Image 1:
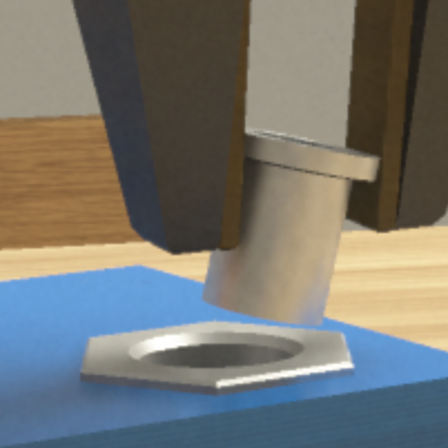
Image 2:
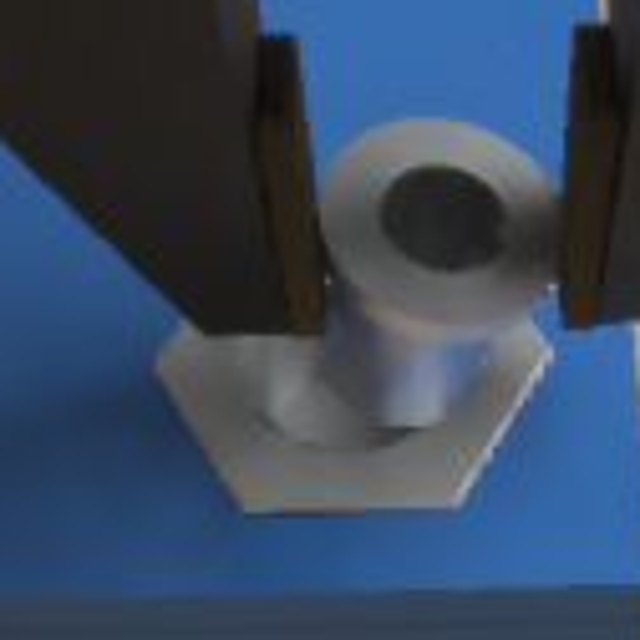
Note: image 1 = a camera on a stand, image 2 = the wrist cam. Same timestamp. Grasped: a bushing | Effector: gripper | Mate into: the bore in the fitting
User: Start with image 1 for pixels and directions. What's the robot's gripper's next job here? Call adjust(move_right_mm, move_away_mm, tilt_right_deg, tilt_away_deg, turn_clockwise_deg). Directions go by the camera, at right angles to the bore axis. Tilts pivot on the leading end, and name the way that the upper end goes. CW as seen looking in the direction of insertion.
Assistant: adjust(-4.4, 0.5, -13, -4, 0)
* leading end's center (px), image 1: x=262, y=311
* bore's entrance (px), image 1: x=216, y=349
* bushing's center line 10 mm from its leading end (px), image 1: x=283, y=205
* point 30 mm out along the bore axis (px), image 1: x=208, y=23
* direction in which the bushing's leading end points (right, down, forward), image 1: [-0.20, 0.94, 0.28]
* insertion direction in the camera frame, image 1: [0.02, 0.94, 0.35]
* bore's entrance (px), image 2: x=350, y=354
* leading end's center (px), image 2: x=398, y=353
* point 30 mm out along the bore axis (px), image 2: x=318, y=59
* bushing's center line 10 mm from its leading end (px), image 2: x=426, y=272
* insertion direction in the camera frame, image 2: [0.01, 0.53, 0.85]
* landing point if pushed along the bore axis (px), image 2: x=400, y=383
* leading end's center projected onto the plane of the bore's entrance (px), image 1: x=262, y=349
